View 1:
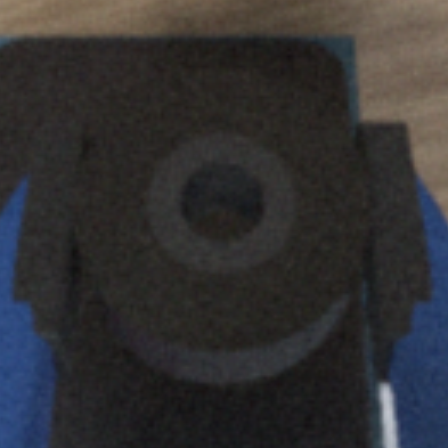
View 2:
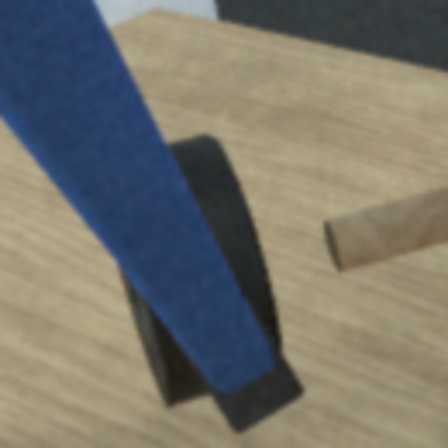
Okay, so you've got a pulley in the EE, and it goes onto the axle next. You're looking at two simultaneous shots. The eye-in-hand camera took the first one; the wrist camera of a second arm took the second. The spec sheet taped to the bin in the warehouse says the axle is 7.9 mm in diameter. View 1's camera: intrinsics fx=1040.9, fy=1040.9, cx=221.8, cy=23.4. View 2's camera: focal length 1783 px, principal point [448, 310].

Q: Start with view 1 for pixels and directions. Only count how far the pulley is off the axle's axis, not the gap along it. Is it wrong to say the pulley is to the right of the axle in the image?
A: No
